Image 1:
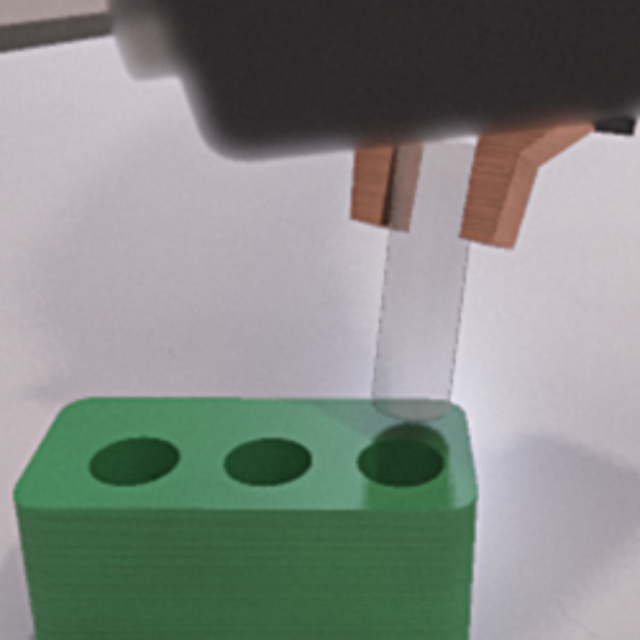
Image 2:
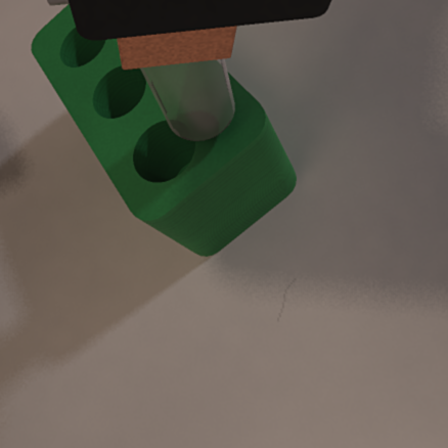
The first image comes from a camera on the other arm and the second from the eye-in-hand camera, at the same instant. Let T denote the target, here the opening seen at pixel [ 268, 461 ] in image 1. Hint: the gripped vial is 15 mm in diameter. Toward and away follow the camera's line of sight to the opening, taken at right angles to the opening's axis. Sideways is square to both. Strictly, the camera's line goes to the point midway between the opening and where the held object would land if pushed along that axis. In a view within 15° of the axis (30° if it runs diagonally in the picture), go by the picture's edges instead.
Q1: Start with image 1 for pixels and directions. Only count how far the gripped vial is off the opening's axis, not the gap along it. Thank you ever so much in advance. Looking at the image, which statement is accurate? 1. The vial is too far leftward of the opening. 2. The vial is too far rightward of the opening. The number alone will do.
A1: 2

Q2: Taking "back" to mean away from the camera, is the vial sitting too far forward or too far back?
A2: too far back

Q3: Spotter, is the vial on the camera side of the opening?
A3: No

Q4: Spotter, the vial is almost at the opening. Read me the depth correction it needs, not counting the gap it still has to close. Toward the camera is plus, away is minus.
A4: +11 mm

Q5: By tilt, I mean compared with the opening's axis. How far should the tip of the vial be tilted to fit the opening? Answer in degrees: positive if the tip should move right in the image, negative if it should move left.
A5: +5°

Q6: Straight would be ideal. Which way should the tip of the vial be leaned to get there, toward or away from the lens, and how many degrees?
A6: Away from the lens, 9°
